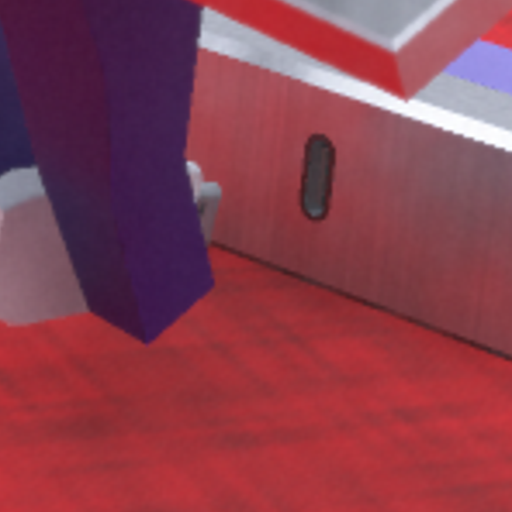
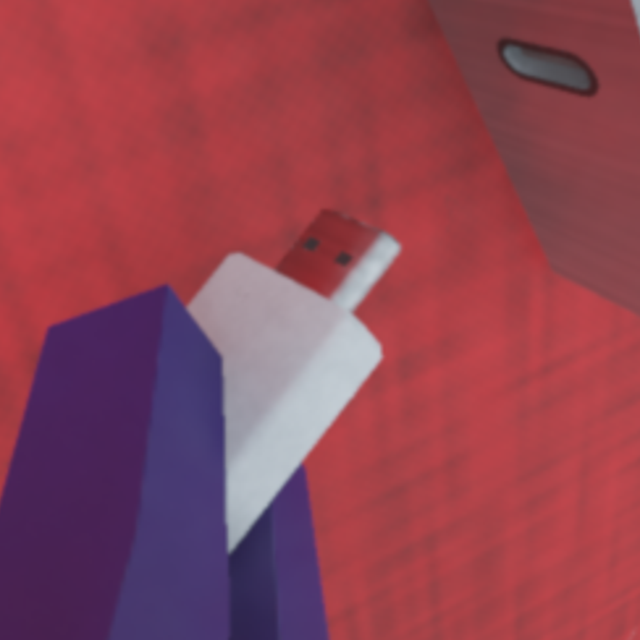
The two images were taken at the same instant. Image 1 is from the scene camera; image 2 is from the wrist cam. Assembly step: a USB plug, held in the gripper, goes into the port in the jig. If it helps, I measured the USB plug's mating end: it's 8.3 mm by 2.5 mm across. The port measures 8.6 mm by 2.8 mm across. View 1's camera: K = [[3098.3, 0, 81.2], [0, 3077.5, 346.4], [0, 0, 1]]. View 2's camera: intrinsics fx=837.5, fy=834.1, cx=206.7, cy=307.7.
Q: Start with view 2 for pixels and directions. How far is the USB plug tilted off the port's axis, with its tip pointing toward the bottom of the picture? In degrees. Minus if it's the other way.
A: -9
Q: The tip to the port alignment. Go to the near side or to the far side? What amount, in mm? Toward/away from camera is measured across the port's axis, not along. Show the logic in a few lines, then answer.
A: View 2: tip at x=361, y=227, port at x=545, y=66
View 1: tip at x=206, y=218, port at x=317, y=177
Let g be the gap along the axis, d the offset away from view 2's camera, and s the offset downward in view 2
s ≈ -0.4 mm
In view 2 it looks 16.8 mm out along the axis: 0.89 g + 0.47 d = 16.8
In view 1 it looks 0.8 mm across the axis (down is positive): 0.98 d - 0.18 s = 0.8
Solving: g = 18.5 mm, d = 0.7 mm
Answer: 0.7 mm to the near side
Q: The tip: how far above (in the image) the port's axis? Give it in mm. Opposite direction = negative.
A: 0.4
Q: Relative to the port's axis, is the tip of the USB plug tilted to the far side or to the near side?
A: far side
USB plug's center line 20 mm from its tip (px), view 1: x=92, y=236
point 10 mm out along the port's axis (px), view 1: x=258, y=195
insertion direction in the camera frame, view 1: [0.68, -0.23, 0.69]
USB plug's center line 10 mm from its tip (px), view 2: x=280, y=328
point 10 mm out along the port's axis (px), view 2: x=449, y=154
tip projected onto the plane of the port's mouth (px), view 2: x=537, y=66
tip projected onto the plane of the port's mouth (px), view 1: x=317, y=185
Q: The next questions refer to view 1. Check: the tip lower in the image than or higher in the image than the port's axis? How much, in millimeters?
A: 0.8 mm lower
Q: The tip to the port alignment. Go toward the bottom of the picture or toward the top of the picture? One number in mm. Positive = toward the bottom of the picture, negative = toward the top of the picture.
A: -0.8
